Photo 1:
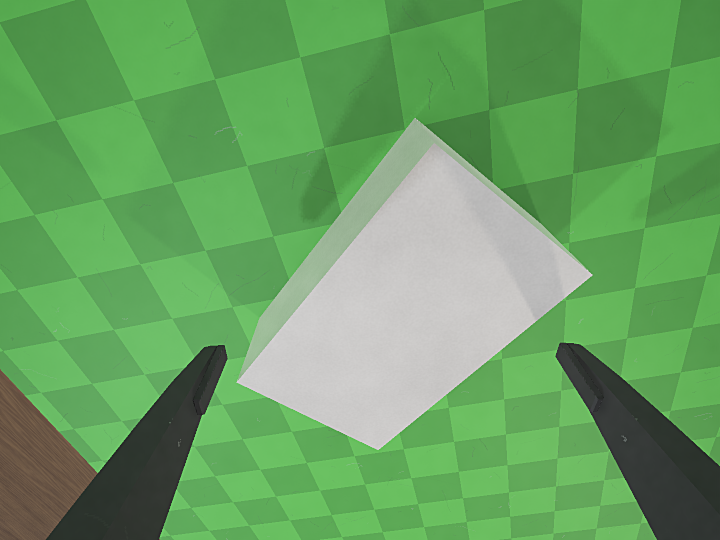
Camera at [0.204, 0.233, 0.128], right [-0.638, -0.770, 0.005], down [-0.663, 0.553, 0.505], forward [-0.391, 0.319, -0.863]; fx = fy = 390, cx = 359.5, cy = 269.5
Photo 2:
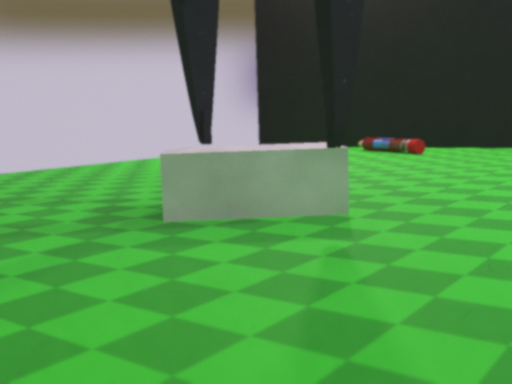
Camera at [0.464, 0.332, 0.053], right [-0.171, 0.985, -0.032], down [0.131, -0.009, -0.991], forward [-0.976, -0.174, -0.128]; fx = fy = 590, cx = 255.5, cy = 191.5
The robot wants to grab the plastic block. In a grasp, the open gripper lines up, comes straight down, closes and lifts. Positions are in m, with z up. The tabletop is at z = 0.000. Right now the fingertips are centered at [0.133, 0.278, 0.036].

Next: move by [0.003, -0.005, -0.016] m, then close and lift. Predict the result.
It's held firmly, and lifts cleanly.
